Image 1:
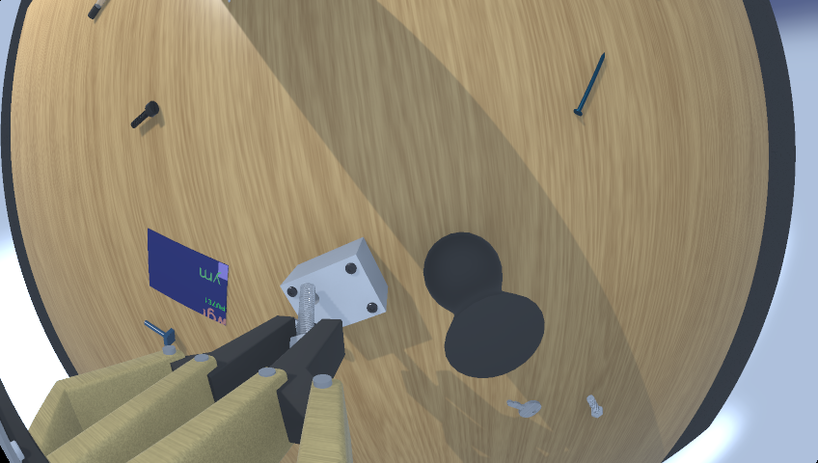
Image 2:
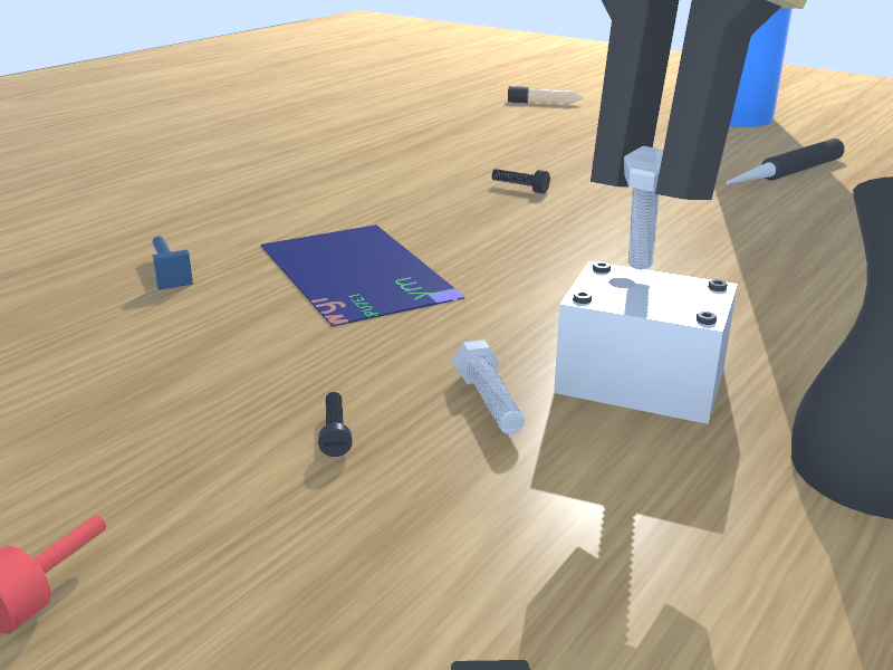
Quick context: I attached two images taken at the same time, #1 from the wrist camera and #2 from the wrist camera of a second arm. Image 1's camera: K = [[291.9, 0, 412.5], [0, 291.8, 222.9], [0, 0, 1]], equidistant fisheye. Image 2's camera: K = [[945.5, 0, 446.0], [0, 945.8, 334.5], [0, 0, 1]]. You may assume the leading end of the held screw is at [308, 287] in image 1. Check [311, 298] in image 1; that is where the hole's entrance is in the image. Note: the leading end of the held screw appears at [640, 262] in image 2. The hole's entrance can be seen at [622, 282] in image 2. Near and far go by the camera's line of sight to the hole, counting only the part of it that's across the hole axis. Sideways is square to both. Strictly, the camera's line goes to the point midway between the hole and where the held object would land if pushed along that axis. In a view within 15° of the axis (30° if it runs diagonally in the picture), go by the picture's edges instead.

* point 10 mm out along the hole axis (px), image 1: [306, 307]
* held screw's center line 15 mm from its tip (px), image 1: [306, 309]
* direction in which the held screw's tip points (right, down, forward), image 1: [-0.22, -0.54, 0.82]
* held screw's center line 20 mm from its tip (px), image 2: [644, 214]
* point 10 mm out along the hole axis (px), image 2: [624, 253]
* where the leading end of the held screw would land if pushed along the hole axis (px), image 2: [639, 275]
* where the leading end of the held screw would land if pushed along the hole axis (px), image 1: [310, 283]
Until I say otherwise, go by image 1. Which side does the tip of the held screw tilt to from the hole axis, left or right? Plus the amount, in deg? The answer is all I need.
19 degrees left
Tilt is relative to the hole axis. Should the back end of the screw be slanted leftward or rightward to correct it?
It should be slanted leftward.
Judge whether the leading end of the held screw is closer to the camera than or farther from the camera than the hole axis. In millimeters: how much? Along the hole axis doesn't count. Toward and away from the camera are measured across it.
7.5 mm closer
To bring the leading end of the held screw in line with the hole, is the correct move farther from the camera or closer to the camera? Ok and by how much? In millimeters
7.5 mm farther
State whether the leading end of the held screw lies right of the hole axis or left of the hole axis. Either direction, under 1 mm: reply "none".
left
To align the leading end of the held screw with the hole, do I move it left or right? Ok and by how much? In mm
4.7 mm right
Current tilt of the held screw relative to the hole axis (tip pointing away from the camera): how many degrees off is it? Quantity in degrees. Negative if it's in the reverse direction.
-10
